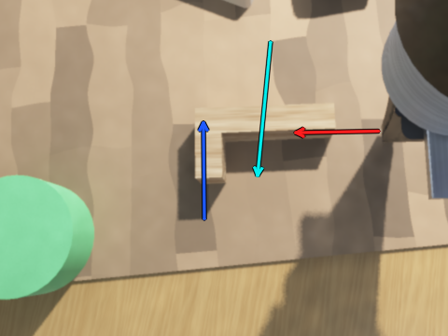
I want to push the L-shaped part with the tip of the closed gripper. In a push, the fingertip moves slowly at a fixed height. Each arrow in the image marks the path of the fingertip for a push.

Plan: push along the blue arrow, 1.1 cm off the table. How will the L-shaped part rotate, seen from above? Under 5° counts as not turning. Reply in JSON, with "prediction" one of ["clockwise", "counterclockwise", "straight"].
{"prediction": "clockwise"}
